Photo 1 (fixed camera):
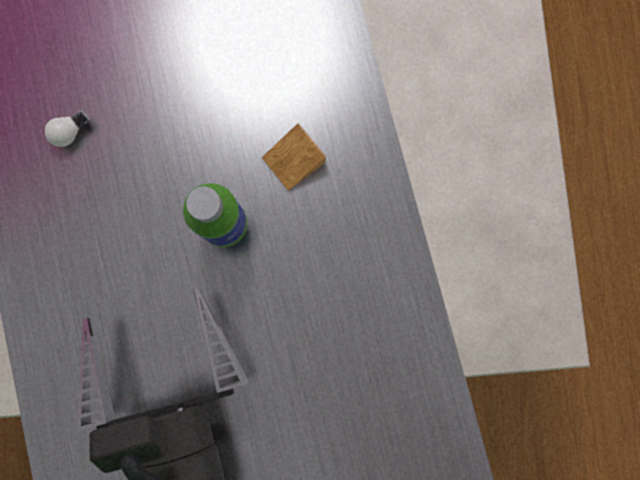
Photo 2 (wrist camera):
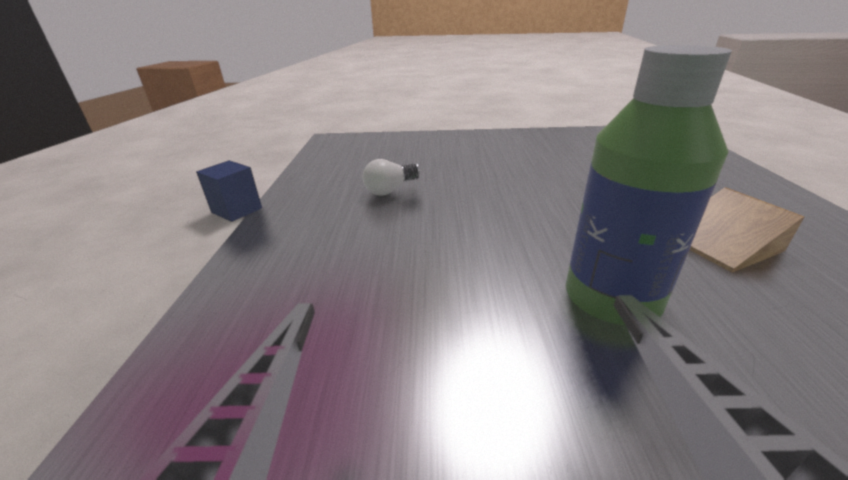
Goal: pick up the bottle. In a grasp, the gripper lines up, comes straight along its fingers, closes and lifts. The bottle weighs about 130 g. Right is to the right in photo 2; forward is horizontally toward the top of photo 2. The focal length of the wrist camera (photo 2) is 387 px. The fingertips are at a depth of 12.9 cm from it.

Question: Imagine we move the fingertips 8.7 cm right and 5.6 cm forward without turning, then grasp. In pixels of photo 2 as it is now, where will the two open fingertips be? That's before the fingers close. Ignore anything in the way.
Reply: (534, 219) and (757, 213)

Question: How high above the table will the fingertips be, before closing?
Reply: 5.0 cm

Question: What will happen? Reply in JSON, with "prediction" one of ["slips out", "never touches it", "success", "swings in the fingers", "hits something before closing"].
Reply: {"prediction": "success"}
